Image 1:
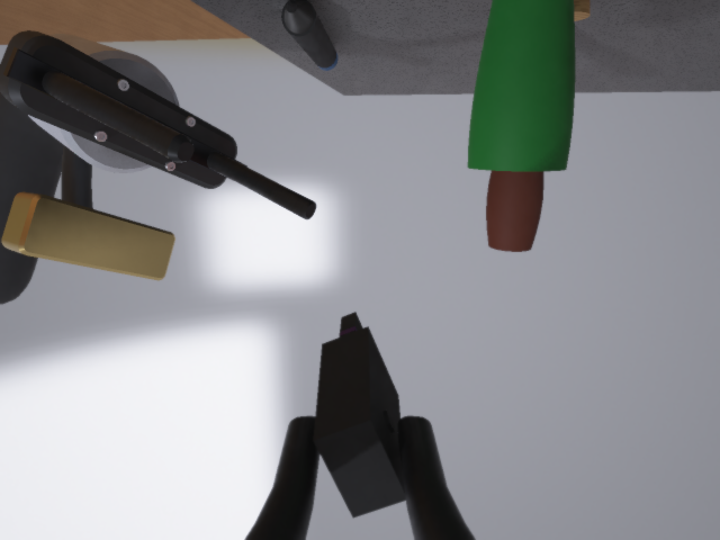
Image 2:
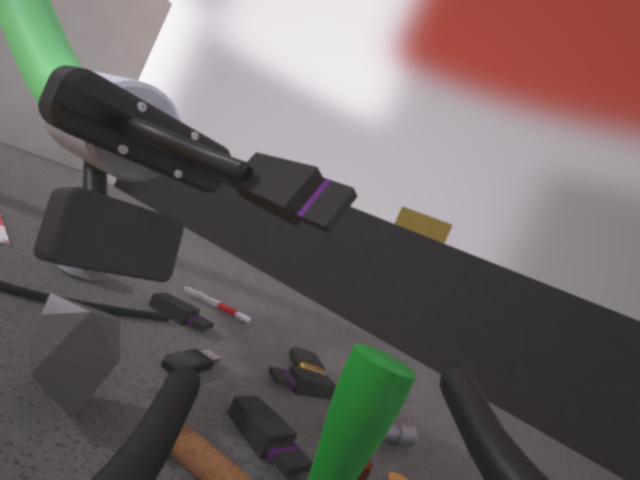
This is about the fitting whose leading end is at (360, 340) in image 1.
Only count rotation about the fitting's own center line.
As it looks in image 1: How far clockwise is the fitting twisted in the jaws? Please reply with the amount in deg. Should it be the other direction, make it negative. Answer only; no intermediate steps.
-22
